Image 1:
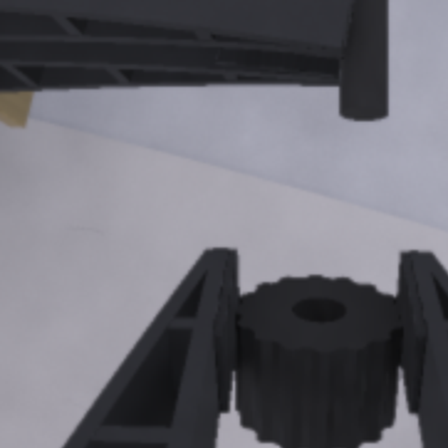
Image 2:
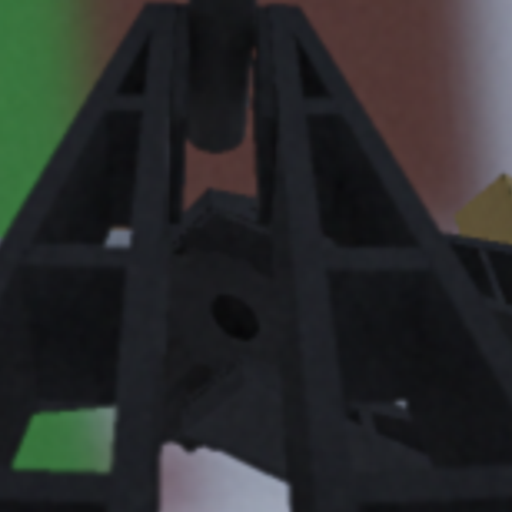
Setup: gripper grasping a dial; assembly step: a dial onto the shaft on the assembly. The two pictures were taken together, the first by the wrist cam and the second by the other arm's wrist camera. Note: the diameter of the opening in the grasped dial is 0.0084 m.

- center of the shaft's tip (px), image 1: [364, 114]
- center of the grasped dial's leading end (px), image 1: [319, 309]
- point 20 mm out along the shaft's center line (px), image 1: [363, 235]
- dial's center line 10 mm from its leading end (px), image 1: [317, 366]
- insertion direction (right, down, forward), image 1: [0.01, -1.00, 0.05]
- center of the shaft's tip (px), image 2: [215, 131]
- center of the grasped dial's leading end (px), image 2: [235, 317]
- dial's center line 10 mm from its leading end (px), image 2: [200, 353]
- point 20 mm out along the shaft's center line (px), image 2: [209, 231]
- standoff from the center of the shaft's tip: 32 mm
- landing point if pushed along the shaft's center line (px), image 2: [248, 167]
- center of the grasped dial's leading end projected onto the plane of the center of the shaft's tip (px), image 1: [322, 107]
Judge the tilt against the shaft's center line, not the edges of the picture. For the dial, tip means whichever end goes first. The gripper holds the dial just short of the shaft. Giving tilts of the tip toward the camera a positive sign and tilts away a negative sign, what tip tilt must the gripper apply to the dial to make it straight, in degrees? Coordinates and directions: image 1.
-29°
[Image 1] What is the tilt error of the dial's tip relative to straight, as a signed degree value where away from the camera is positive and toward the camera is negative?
-29°
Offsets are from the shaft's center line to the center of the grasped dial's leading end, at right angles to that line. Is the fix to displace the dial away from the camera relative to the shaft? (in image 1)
Yes
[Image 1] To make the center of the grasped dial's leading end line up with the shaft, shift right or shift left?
right
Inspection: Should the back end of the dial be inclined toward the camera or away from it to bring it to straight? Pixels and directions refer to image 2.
The back end should be inclined 7° away from the camera.
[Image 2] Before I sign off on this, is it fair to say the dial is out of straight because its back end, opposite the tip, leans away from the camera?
No
